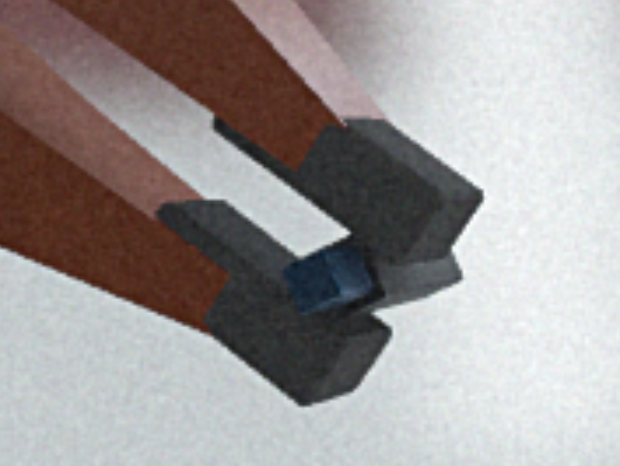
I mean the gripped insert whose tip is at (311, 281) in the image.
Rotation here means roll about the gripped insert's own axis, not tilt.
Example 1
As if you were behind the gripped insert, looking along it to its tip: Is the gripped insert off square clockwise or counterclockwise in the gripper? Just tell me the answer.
Counterclockwise
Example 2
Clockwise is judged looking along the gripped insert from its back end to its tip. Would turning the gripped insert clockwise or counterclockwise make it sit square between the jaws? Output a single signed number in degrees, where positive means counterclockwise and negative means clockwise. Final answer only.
-30
